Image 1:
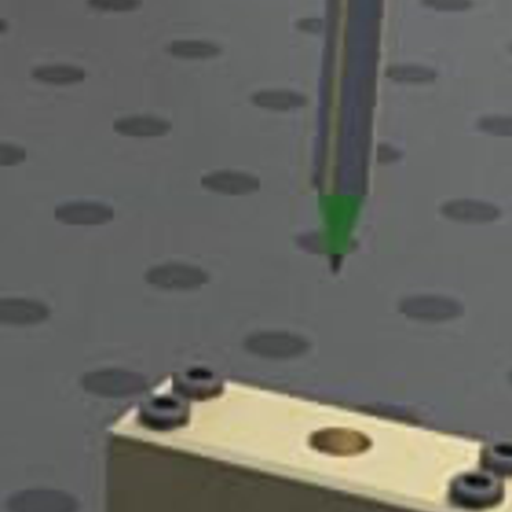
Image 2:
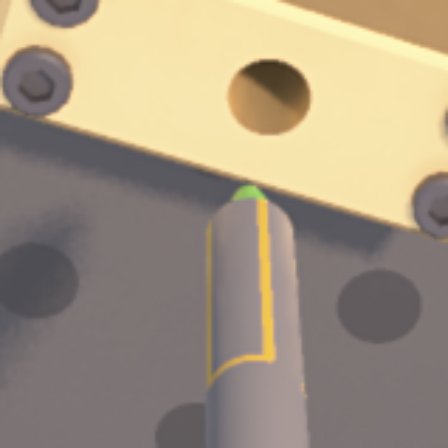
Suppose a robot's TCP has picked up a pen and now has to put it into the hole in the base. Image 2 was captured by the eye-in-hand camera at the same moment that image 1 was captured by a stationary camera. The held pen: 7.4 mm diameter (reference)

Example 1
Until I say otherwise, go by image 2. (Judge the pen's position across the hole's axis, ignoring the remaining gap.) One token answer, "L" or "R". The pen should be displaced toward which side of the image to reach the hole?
R

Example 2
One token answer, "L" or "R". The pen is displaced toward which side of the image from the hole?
L

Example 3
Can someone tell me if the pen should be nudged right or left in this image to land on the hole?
It should be nudged right.

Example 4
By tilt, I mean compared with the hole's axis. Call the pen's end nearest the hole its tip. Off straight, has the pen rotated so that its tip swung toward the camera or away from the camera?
Away from the camera

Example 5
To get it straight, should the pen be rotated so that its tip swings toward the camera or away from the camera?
Toward the camera

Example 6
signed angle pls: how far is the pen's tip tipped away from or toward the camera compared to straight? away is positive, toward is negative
+3°

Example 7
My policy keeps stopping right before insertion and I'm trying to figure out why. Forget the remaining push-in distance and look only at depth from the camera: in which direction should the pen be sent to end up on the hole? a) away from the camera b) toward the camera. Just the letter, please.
a

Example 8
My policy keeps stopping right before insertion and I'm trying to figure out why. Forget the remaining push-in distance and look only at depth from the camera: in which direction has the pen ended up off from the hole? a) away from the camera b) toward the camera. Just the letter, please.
b

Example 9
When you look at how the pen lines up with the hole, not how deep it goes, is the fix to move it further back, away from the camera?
Yes
